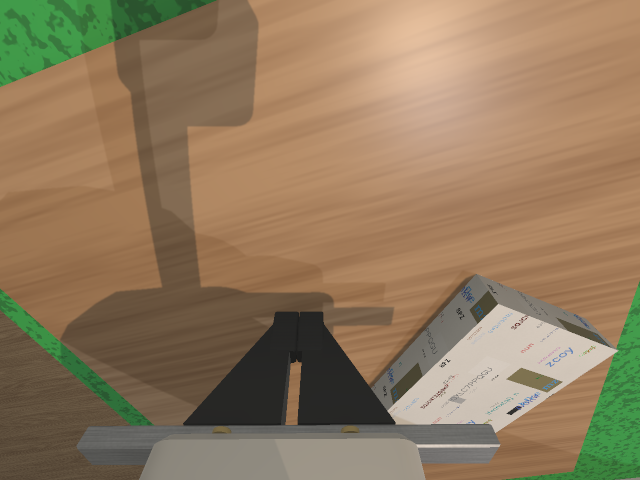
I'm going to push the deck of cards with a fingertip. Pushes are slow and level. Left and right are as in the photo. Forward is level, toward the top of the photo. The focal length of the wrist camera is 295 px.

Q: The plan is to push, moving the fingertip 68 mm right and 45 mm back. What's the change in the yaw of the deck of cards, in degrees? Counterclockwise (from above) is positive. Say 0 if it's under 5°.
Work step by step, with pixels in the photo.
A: The push goes from (299, 317) to (434, 379).
In the photo, it goes mostly right.
The center of mass is at (475, 372).
The push's line passes below the center of mass.
Pushing right, below the center of mass, turns it counterclockwise.
Answer: 19
